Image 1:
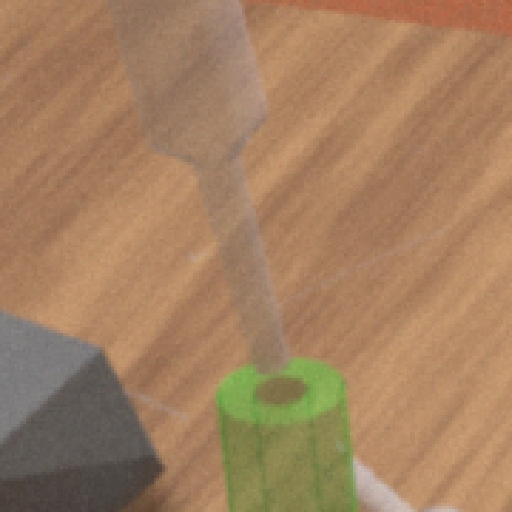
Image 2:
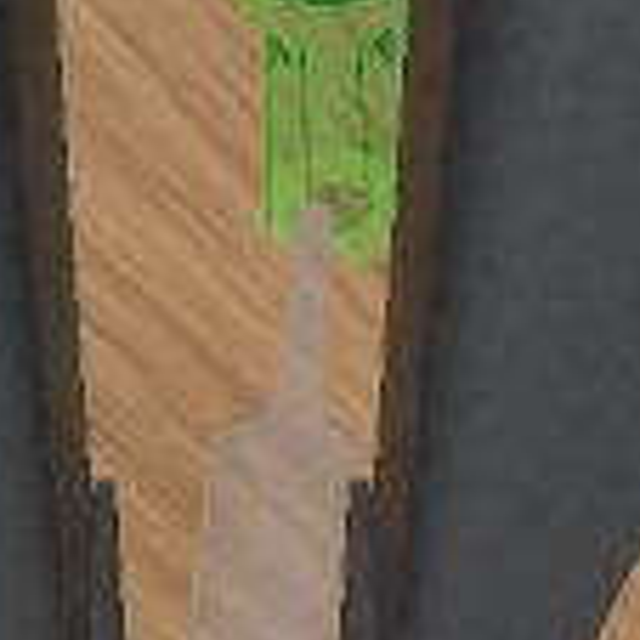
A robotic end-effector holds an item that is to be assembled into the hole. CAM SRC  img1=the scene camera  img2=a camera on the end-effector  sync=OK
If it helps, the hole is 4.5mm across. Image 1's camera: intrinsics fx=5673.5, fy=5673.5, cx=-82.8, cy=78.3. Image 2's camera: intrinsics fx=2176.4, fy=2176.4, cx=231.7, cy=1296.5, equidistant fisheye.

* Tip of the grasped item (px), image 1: [272, 365]
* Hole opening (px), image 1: [280, 390]
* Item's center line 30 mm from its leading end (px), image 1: [184, 41]
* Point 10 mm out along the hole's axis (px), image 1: [269, 284]
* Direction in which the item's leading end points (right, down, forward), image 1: [0.26, 0.88, 0.41]
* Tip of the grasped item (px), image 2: [314, 216]
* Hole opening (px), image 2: [339, 207]
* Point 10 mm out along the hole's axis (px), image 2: [343, 296]
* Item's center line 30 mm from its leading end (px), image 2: [278, 548]
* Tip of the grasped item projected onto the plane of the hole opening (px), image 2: [314, 203]
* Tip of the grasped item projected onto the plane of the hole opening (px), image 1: [274, 380]
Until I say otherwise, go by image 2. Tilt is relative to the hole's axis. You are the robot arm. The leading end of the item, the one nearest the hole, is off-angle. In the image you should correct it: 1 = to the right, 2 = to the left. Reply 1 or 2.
2
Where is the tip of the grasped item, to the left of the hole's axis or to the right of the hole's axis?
Left
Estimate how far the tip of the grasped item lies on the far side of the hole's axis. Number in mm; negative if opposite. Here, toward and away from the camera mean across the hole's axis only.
-0.4
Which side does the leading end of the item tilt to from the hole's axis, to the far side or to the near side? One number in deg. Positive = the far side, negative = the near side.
-6
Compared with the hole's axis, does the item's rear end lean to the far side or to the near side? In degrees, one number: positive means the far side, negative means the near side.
6
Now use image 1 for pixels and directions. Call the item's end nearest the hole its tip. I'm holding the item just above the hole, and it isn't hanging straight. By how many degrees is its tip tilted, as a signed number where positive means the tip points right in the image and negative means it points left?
8°
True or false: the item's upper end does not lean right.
true
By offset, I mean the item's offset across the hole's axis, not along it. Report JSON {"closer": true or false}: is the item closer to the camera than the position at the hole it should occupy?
{"closer": false}
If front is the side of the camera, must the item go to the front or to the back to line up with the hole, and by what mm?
To the front, 1.7 mm.
